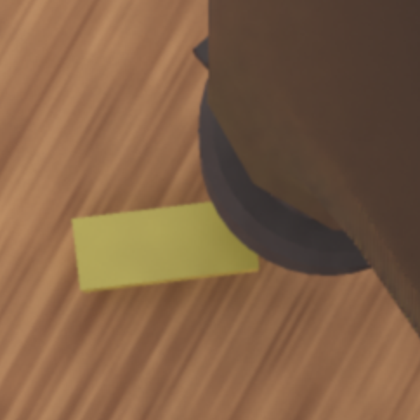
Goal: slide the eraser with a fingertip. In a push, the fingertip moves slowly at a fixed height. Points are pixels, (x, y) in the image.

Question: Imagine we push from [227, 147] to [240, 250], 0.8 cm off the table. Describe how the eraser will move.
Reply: It slides, and turns clockwise by about 35° (seen from above).

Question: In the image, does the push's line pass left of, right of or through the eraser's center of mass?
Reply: Right of it

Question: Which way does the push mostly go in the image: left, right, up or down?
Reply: down
